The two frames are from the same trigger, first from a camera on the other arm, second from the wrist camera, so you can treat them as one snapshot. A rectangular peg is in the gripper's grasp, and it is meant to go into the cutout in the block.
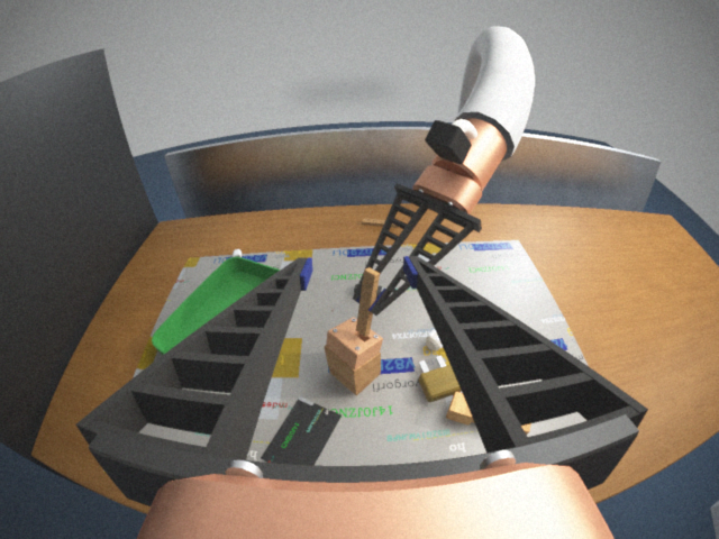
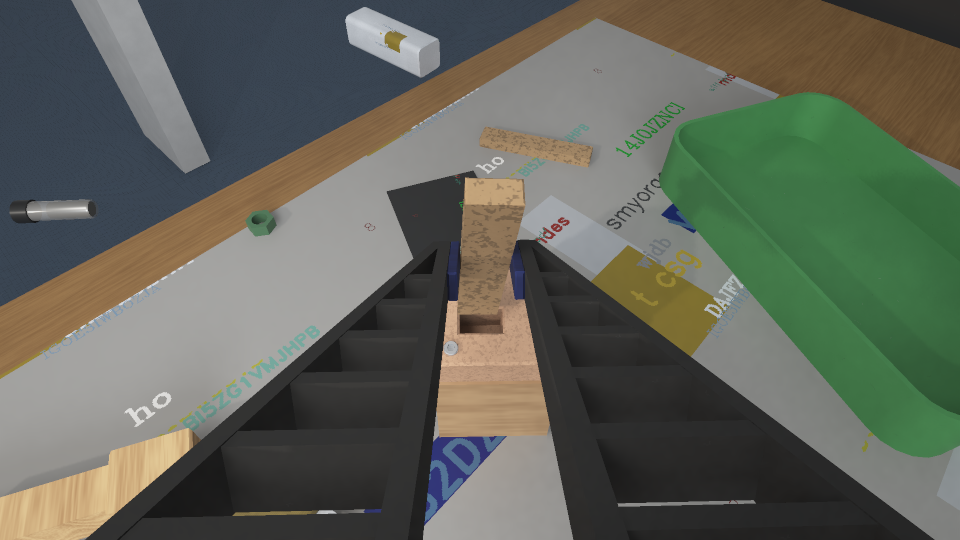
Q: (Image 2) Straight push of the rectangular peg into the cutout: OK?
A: Not yet. Tilt the rectangular peg's rear end 2 deg left, pivoting on its tip. Move the rectangular peg 1.5 mm right and 2.6 mm towards the camera. Then slide it straight in.
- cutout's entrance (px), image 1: (362,335)
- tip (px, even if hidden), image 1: (362,332)
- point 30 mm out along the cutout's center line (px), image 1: (366,313)
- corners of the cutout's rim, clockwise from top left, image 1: (354,333), (360,330), (370,338), (364,341)
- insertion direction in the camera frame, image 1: [-0.14, 0.85, 0.51]
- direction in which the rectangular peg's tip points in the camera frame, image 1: [-0.11, 0.87, 0.48]
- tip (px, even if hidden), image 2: (477,305)
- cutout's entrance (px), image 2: (481,320)
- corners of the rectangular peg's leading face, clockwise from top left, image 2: (459,297), (494,297), (495,313), (459,313)
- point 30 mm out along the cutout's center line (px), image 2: (483,285)
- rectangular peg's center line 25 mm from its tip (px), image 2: (481,274)
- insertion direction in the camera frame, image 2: [-0.03, 0.42, 0.91]
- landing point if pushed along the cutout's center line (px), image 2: (476,312)
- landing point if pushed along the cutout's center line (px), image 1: (361,337)
